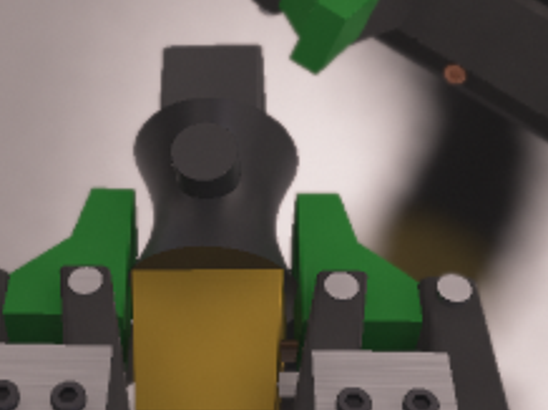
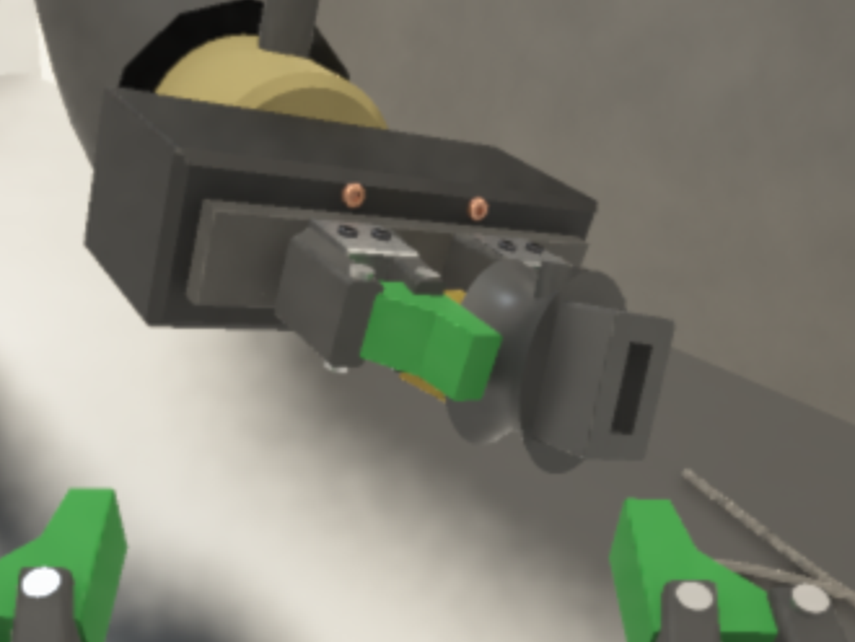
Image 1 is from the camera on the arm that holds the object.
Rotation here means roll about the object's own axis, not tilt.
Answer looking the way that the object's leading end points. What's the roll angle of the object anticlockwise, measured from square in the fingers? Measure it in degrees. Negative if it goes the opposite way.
5
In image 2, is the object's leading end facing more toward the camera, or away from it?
toward
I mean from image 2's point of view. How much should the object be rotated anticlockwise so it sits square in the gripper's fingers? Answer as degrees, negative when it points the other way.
5
